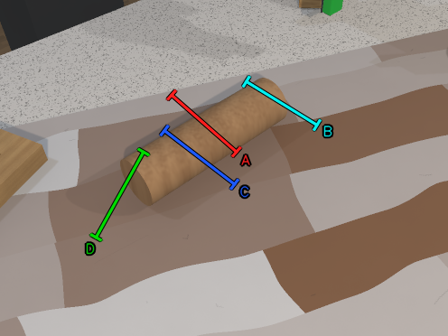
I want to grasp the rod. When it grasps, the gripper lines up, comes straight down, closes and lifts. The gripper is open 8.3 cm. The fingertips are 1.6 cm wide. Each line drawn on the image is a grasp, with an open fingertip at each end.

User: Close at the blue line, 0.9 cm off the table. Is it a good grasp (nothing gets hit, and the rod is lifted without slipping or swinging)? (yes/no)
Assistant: yes
